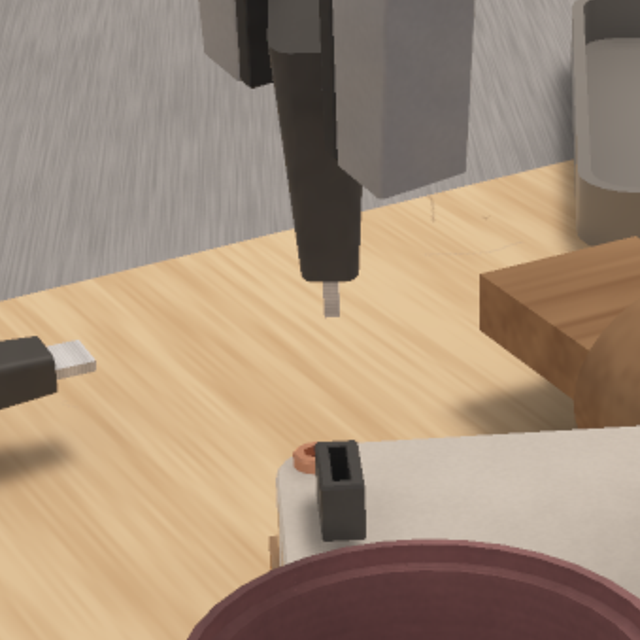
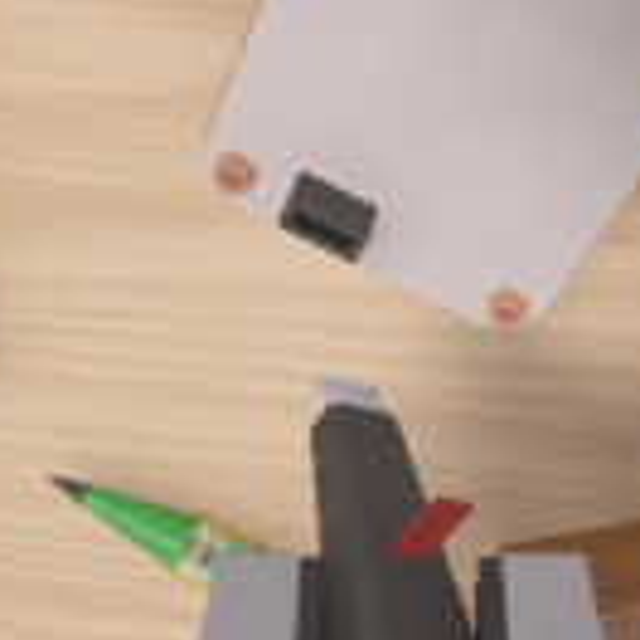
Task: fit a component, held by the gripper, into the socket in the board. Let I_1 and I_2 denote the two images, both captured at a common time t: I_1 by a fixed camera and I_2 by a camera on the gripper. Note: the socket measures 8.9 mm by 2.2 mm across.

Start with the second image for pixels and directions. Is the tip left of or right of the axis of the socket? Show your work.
Tip at [344, 383], socket at [323, 232]
Gap along the axis ≈ 27.5 mm
Pushed straight in, it lands at [376, 262]
Its miss has a component of 59.5 px right
Scale that way ≈ 7.22 px/mm
Offset = 59.5 / 7.22 = 8.2 mm
Final answer: Right
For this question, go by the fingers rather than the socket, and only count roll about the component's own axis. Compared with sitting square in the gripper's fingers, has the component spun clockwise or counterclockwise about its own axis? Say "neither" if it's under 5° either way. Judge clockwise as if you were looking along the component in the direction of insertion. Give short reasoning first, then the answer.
Across its tip, its midline runs from [316, 376] to [372, 390]
Square in the fingers, that would run from [312, 388] to [377, 379]
So it's rolled about 31° clockwise
Final answer: Clockwise
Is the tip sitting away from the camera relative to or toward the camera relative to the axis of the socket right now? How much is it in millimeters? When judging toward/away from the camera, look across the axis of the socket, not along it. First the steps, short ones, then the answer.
The second image: tip at [344, 383], socket at [323, 232]
The first image: tip at [331, 292], socket at [339, 462]
Let g be the gap along the axis, d the offset away from the second image's camera, and s the offset to the right in the second image
s ≈ 8.2 mm
In the second image it looks 16.3 mm out along the axis: 0.54 g + 0.84 d - 0.04 s = 16.3
In the first image it looks 19.9 mm out along the axis: 0.87 g - 0.11 d - 0.47 s = 19.9
Solving: g = 27.6 mm, d = 2.1 mm
Final answer: Away, 2.1 mm
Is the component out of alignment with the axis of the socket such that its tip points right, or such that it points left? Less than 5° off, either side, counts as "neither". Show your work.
Tip at [344, 383]
30 mm back along its center line: [389, 589]
If it were straight, that would be at [299, 559]
The difference has a component of 97.7 px right
At about 9.34 px/mm, that's 97.7 / 9.34 = 10.5 mm
Its tail end leans asin(10.5 / 30) = 20° that way, so its tip points left
Final answer: Left
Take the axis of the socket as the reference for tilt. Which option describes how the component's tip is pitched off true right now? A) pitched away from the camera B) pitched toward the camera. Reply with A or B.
B
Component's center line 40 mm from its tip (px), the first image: [318, 24]
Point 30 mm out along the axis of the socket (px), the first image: [331, 243]
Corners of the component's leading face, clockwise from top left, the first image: [324, 268], [338, 267], [339, 317], [324, 317]
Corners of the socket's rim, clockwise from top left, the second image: [296, 211], [355, 240], [349, 252], [290, 223]
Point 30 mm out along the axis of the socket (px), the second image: [279, 363]
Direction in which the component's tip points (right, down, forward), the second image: [-0.19, -0.79, 0.59]
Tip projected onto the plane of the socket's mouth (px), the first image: [338, 496]
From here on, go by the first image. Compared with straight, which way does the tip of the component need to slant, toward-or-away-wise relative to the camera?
Toward the camera
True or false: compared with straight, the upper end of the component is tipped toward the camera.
True
